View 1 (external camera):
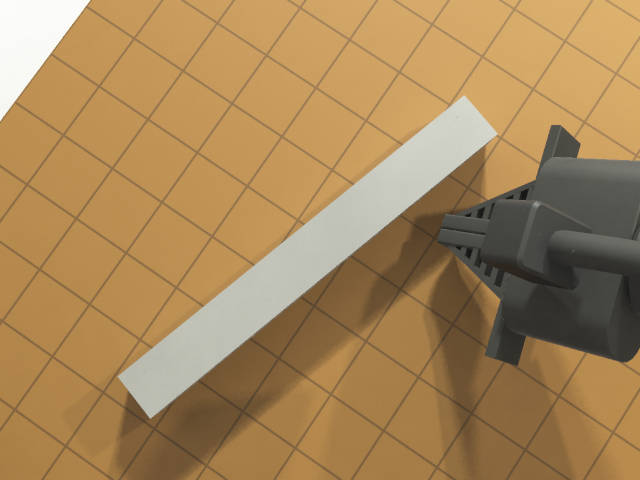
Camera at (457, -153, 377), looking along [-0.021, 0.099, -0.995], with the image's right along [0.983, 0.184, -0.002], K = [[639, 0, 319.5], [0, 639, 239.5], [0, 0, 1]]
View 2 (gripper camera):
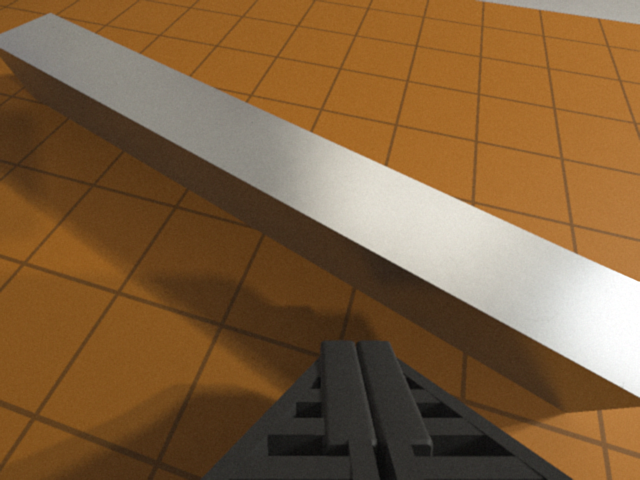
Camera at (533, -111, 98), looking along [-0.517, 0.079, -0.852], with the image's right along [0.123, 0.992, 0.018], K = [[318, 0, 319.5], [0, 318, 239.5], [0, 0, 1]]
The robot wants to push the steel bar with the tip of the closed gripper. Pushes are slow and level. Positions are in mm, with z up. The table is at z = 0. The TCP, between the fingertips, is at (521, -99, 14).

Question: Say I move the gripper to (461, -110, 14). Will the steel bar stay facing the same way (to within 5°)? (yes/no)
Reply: no

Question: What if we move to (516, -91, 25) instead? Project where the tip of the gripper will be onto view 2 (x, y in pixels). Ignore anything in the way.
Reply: (388, 336)

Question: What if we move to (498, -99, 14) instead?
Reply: (339, 284)

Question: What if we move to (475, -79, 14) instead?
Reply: (387, 214)
